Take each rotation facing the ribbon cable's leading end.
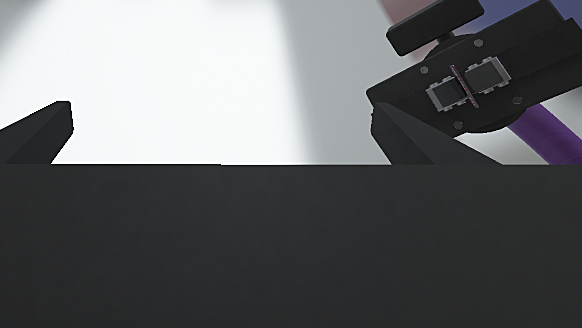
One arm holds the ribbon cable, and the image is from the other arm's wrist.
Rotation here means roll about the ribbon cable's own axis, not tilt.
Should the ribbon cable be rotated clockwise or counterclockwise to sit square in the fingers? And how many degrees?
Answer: 2 degrees counterclockwise
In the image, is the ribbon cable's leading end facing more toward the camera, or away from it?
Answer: toward
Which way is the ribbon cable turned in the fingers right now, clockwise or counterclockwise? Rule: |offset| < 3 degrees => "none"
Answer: none
